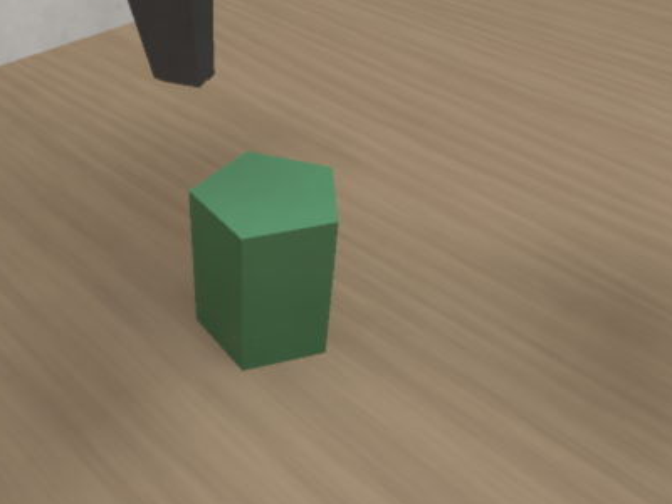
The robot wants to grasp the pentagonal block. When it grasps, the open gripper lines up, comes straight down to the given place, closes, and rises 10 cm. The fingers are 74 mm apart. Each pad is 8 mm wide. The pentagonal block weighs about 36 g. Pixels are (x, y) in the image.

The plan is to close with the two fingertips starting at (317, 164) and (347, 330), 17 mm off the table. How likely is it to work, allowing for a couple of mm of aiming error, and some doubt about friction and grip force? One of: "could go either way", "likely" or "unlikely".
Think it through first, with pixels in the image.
Way in: clear.
The fingers overlap it by 26 mm from their tips.
They meet a corner or a slope.
That's too steep for friction to hold.
Answer: unlikely
